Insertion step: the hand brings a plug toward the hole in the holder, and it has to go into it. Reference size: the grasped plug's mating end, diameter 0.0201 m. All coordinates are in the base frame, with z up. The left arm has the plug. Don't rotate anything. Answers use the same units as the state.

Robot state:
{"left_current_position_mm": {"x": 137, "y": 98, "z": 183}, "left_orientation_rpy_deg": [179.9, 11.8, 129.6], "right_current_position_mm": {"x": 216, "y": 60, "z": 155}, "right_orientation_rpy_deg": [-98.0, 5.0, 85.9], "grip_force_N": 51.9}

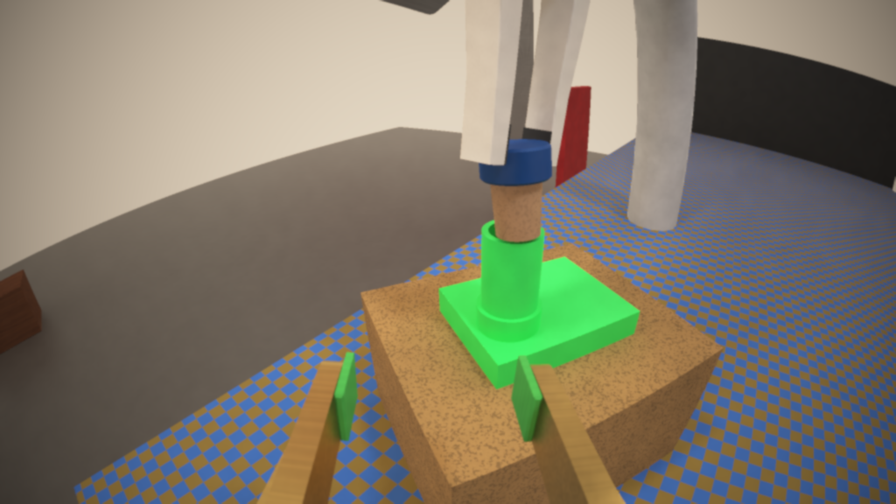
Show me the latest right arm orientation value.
[-98.0, 5.0, 85.9]
